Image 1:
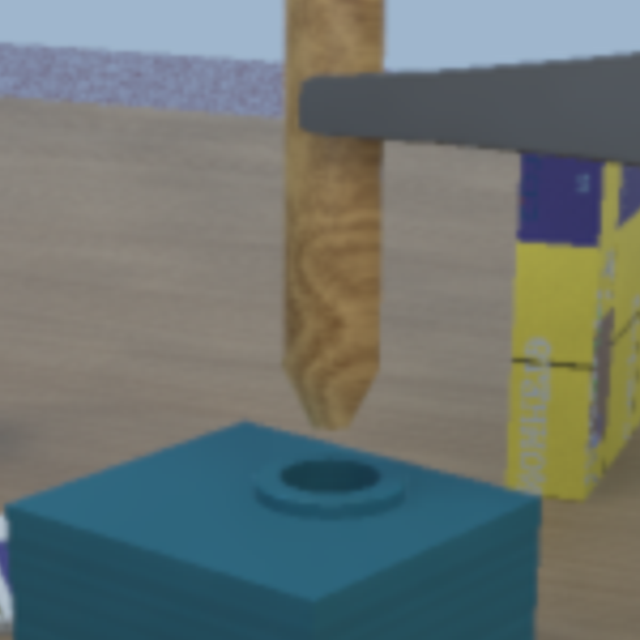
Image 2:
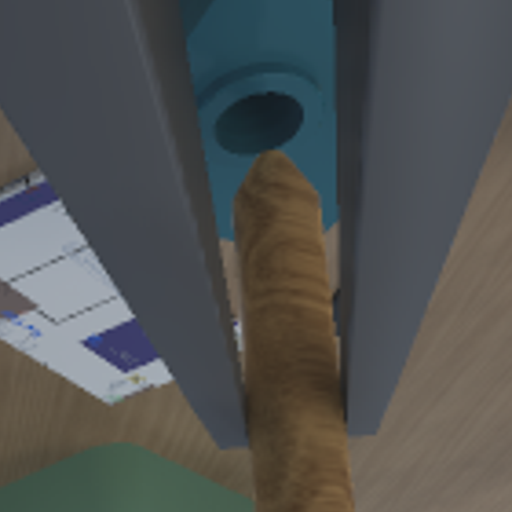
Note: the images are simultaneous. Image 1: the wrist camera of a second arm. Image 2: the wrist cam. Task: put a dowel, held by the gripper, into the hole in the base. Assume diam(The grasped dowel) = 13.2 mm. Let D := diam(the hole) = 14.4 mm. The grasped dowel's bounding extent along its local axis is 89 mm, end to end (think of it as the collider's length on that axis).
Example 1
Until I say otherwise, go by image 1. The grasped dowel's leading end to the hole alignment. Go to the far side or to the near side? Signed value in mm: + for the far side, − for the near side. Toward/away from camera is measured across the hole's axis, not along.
0.2
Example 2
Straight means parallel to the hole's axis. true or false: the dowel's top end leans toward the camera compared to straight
false
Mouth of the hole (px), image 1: (330, 476)
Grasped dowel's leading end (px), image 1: (330, 427)
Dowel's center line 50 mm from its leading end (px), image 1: (334, 42)
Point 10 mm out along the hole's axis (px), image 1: (330, 406)
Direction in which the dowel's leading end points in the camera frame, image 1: [-0.01, 0.96, 0.28]
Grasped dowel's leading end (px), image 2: (271, 160)
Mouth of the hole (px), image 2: (259, 124)
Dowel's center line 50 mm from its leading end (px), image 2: (300, 466)
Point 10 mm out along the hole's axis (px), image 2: (275, 176)
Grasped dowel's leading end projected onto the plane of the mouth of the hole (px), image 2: (260, 124)
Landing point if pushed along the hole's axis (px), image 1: (330, 476)
